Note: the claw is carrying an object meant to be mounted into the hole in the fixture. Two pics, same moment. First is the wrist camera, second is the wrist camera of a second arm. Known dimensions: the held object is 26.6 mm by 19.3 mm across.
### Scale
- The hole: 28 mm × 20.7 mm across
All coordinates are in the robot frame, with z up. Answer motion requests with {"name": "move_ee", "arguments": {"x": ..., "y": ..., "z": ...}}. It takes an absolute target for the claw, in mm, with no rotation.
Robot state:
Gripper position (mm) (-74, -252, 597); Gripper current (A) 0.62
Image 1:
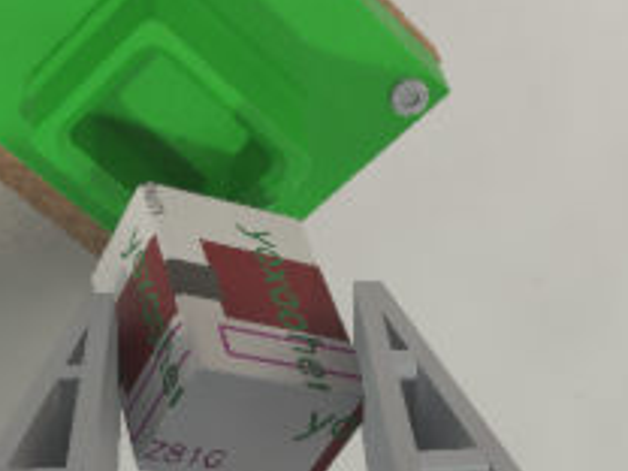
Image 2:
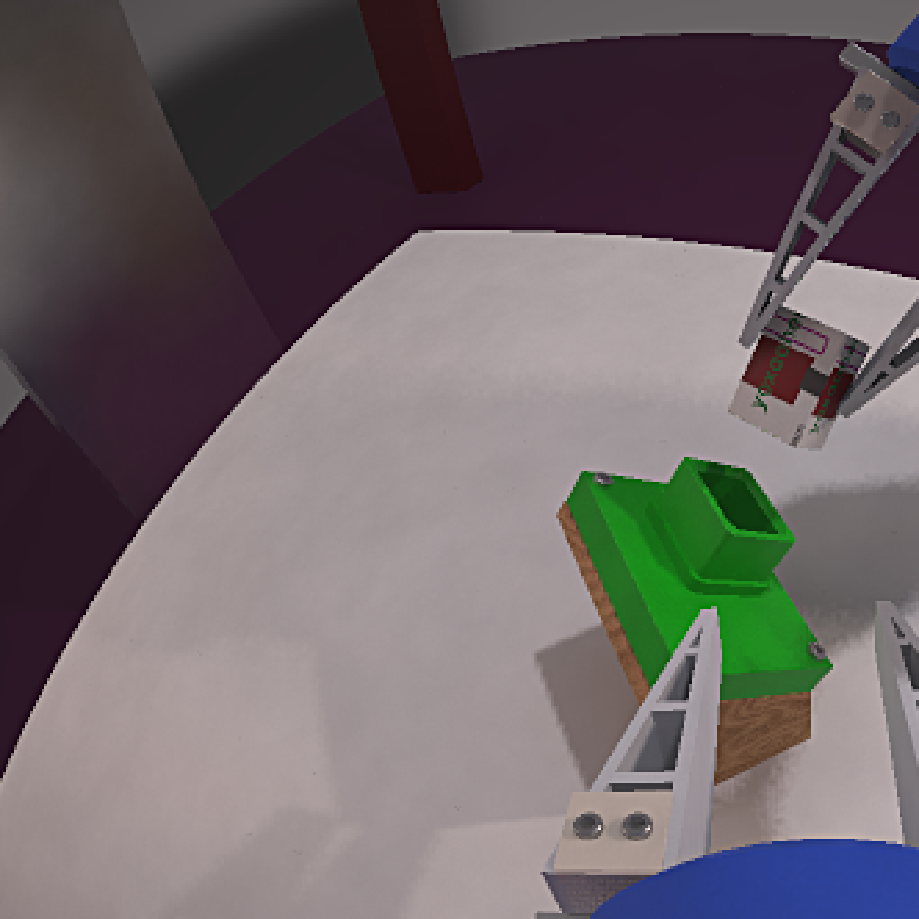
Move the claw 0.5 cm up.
{"name": "move_ee", "arguments": {"x": -74, "y": -252, "z": 602}}
